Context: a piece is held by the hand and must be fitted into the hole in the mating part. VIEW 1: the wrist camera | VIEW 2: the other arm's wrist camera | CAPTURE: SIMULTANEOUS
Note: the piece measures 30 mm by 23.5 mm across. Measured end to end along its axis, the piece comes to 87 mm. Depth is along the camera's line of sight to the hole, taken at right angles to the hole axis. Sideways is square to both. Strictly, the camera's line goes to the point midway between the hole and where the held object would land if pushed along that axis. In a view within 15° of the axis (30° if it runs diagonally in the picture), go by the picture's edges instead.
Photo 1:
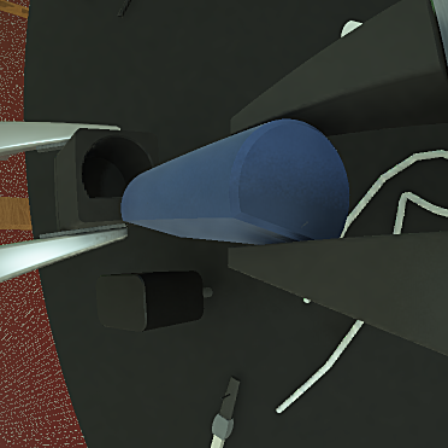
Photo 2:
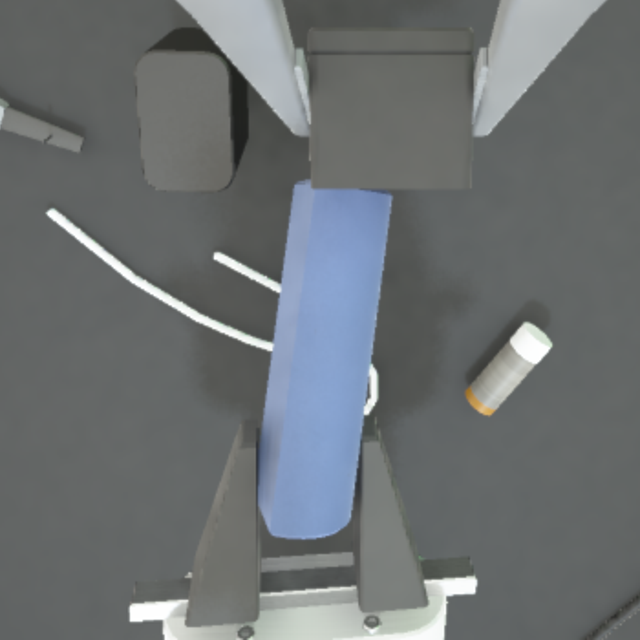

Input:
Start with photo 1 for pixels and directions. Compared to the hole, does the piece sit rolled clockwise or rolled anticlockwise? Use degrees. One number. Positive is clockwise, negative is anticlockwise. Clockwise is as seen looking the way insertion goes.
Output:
19
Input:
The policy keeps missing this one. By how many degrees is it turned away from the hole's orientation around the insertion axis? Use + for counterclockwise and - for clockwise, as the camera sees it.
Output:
-19°
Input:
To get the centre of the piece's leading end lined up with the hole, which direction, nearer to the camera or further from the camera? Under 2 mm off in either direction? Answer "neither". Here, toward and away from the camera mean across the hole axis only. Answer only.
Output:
nearer
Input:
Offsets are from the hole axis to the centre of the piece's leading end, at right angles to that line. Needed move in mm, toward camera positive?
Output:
7 mm
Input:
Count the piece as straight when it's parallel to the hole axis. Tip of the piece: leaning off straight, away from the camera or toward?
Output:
Away
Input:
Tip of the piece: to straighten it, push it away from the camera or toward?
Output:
Toward
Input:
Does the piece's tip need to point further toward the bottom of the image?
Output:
Yes
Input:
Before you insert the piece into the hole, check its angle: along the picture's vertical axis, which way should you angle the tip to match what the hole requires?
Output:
Down
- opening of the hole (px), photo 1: [119, 173]
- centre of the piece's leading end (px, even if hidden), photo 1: [157, 207]
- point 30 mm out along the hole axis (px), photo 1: [156, 150]
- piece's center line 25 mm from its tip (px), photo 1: [180, 205]
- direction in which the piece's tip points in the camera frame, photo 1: [-0.59, -0.14, 0.80]
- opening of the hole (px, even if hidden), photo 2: [391, 178]
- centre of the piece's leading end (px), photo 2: [336, 184]
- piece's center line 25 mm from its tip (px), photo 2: [324, 278]
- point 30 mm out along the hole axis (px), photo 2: [391, 296]
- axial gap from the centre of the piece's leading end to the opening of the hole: 3 mm
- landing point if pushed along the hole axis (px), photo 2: [336, 171]
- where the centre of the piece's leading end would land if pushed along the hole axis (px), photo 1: [153, 209]
